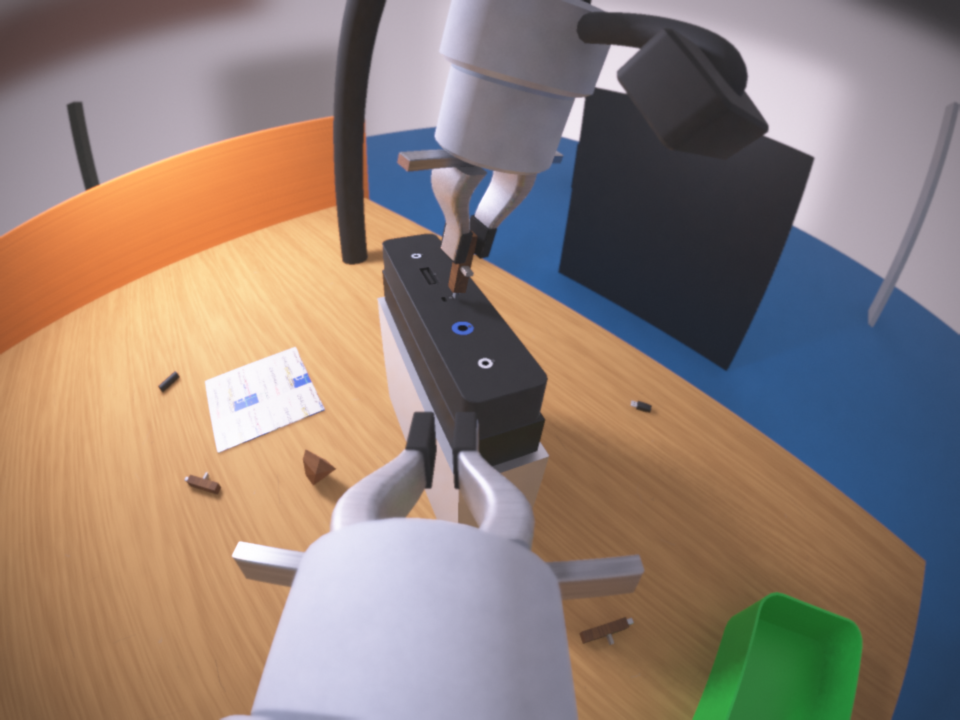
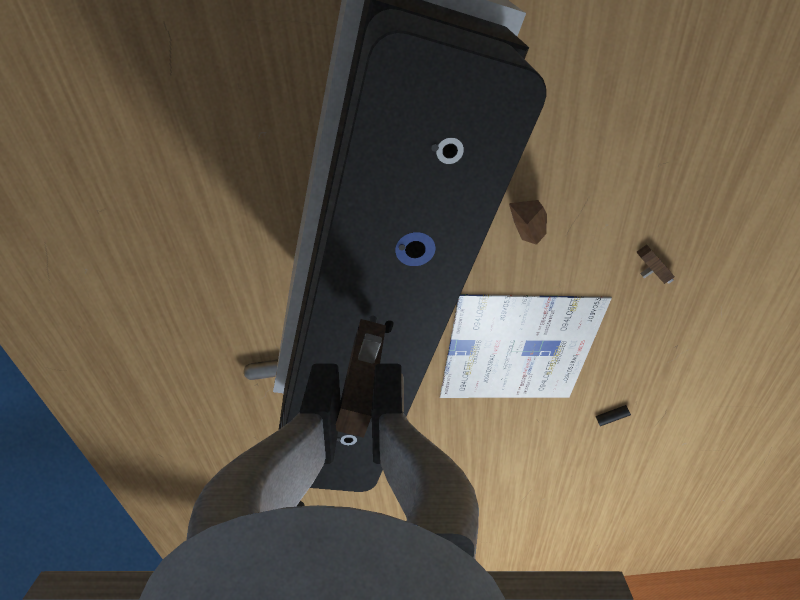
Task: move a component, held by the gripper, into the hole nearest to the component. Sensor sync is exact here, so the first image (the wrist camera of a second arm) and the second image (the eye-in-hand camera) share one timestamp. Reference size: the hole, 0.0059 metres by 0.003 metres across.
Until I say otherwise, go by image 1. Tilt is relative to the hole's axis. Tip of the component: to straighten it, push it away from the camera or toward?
Away

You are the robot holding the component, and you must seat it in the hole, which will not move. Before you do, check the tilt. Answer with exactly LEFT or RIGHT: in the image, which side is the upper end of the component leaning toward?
RIGHT

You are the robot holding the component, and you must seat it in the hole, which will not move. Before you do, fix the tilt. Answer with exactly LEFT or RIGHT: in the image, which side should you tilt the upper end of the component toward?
LEFT

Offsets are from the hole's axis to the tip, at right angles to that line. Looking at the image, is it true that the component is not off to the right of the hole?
No

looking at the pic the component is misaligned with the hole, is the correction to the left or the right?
to the left

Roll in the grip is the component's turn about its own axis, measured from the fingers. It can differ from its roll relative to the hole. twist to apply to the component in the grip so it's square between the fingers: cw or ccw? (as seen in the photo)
ccw

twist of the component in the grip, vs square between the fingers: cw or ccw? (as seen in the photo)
cw
